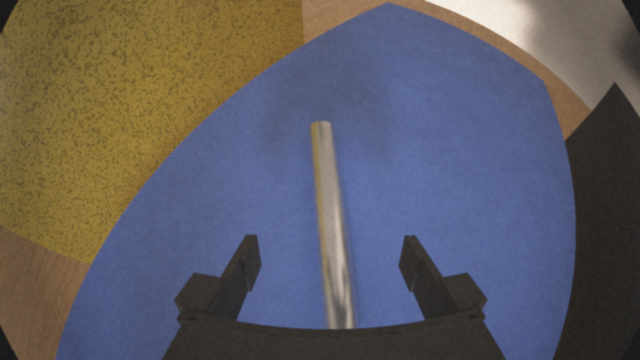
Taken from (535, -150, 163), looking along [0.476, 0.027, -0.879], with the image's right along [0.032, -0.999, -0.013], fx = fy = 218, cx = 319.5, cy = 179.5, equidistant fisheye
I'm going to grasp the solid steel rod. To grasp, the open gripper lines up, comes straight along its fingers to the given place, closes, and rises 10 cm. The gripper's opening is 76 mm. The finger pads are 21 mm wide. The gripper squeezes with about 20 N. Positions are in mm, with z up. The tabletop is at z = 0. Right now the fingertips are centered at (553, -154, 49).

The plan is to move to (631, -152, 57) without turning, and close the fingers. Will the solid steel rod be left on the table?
Yes

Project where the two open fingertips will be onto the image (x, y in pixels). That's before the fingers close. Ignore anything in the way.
(272, 128) and (387, 129)

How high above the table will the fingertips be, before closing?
57 mm

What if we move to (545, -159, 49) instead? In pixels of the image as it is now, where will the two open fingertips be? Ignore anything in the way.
(266, 266) and (410, 265)

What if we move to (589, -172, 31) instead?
(300, 203) and (412, 203)

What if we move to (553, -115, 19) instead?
(220, 252) and (328, 259)

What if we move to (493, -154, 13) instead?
(268, 344) and (384, 345)
